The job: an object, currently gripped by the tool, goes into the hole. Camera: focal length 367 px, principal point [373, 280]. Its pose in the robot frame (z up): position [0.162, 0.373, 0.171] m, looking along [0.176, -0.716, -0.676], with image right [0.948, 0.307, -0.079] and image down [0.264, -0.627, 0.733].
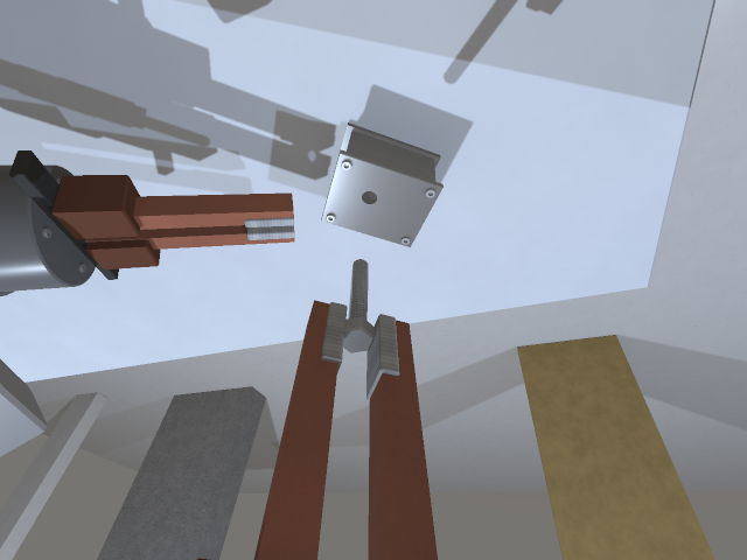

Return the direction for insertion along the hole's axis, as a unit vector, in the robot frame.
[0.00, 0.00, -1.00]
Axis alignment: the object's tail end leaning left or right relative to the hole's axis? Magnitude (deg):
Right, 2.7°
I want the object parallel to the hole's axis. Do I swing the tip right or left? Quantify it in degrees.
Right, 2.7°
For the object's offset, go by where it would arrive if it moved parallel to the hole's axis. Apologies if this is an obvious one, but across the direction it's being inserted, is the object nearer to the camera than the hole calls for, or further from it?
further
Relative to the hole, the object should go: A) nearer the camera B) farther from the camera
A
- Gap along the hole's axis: 55.3 mm
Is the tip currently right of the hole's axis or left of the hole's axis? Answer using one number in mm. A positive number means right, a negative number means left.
+0.5
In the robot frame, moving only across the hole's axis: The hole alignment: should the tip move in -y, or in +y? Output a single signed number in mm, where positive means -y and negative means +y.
-1.4
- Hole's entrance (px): [369, 197]
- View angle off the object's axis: 32.0°
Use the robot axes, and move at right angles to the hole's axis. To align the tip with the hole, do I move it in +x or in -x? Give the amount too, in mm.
-x, 0.8 mm
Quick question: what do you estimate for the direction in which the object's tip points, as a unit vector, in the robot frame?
[0.00, -0.24, -0.97]
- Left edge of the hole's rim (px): [361, 196]
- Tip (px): [360, 265]
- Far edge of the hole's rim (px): [368, 204]
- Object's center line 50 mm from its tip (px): [356, 334]
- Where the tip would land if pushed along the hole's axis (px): [370, 200]
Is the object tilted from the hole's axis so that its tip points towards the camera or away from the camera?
Away
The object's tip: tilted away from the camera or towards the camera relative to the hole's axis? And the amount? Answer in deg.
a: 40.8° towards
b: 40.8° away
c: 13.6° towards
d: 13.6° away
d
